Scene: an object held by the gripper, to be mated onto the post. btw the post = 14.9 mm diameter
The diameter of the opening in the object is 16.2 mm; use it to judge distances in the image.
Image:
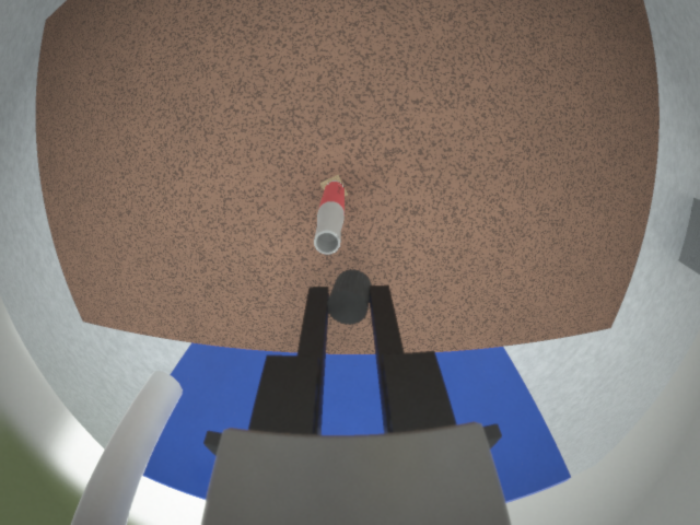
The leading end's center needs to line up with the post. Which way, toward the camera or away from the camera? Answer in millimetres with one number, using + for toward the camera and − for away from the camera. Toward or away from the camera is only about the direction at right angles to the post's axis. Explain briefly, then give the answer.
Leading end at x=353, y=285, post at x=327, y=242
Gap along the axis ≈ 5.6 mm
Pushed straight on, it lands at x=353, y=280
Its miss has a component of 36.7 px away from the camera
Scale that way ≈ 1.51 px/mm
Offset = 36.7 / 1.51 = 24.3 mm
So: +24.3
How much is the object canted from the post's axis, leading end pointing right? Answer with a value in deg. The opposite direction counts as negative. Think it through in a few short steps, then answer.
Leading end at x=353, y=285
20 mm back along its center line: x=348, y=304
If it were straight, that would be at x=354, y=306
The difference has a component of 6.4 px left
At about 1.91 px/mm, that's 6.4 / 1.91 = 3.4 mm
Its tail end leans asin(3.4 / 20) = 10° that way, so its leading end points right
So: +10
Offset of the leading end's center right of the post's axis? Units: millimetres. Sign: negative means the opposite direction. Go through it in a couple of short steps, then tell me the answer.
Leading end at x=353, y=285, post at x=327, y=242
Gap along the axis ≈ 5.6 mm
Pushed straight on, it lands at x=353, y=280
Its miss has a component of 27.1 px right
Scale that way ≈ 1.73 px/mm
Offset = 27.1 / 1.73 = 15.7 mm
So: +15.7
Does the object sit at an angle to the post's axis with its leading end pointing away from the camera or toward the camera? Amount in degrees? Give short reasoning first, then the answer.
If it were straight, the object would be seen about 34° from end-on
It's seen about 31° from end-on
Its tail end leans 34 - 31 = 3° toward the camera, so its leading end points away from the camera
So: 3 degrees away
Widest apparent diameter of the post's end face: 27 px
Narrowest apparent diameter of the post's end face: 24 px
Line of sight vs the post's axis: 26 degrees
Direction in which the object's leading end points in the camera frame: [0.15, -0.42, 0.90]
